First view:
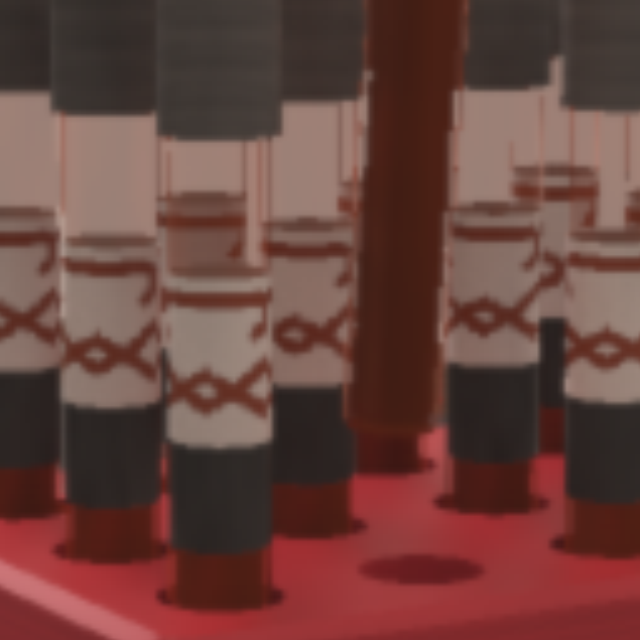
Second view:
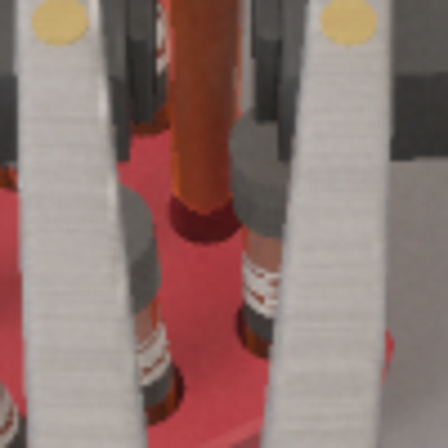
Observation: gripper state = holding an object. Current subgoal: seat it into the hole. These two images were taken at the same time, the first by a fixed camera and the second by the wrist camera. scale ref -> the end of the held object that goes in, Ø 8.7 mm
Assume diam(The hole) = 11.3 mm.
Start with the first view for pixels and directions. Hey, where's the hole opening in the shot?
[421, 569]
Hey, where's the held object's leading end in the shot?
[391, 426]
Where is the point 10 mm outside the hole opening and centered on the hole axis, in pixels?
[422, 459]
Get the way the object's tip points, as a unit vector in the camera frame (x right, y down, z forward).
[-0.05, 0.97, 0.23]
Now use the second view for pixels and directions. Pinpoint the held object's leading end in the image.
[204, 187]
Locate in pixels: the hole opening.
[206, 210]
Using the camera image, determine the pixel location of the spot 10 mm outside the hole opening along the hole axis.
[204, 179]
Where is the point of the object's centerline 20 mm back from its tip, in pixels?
[204, 106]
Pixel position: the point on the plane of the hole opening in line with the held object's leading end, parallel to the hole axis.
[207, 227]
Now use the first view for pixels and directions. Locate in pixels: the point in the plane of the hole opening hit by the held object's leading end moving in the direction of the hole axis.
[390, 570]
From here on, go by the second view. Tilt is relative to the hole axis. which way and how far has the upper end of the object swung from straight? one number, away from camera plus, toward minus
+3°
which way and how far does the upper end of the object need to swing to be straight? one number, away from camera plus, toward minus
-3°
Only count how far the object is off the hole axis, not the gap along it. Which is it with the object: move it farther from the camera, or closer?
Move it farther from the camera, 3 mm.
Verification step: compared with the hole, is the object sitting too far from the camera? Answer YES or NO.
NO
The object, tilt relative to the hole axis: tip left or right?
Left
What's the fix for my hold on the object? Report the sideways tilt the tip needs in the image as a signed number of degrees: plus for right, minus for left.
2°
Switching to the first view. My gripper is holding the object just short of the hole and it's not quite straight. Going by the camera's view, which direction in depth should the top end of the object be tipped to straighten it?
Away from the camera
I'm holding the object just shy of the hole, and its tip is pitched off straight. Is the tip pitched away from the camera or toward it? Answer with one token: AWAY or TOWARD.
AWAY
